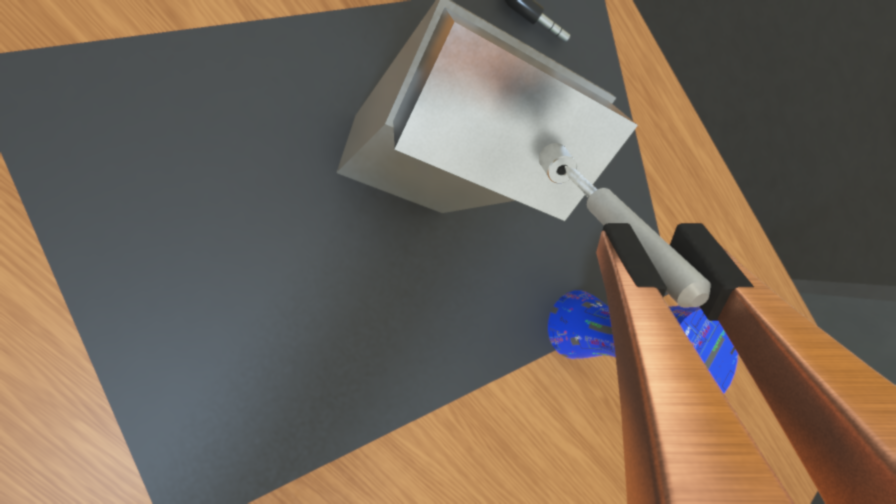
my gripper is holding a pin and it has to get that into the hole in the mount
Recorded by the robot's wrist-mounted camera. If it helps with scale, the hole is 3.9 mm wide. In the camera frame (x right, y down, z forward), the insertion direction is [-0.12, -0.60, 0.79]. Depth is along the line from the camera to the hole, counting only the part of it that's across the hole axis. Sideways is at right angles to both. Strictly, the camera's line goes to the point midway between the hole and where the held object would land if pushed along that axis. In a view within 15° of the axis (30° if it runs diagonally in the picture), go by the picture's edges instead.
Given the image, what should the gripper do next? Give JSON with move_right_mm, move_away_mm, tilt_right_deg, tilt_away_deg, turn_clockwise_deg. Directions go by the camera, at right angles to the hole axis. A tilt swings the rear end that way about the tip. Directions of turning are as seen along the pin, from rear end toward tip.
{"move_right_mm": -1.4, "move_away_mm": 1.9, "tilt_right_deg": -6, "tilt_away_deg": -5, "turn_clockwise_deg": 0}
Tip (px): [565, 166]
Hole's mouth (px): [562, 170]
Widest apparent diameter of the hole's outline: 12 px
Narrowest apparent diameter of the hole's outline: 10 px
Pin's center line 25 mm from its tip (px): [604, 205]
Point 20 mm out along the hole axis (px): [584, 201]
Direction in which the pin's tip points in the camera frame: [-0.24, -0.59, 0.77]
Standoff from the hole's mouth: 1.9 mm
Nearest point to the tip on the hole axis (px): [564, 173]
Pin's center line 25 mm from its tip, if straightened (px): [594, 206]
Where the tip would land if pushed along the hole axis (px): [563, 164]
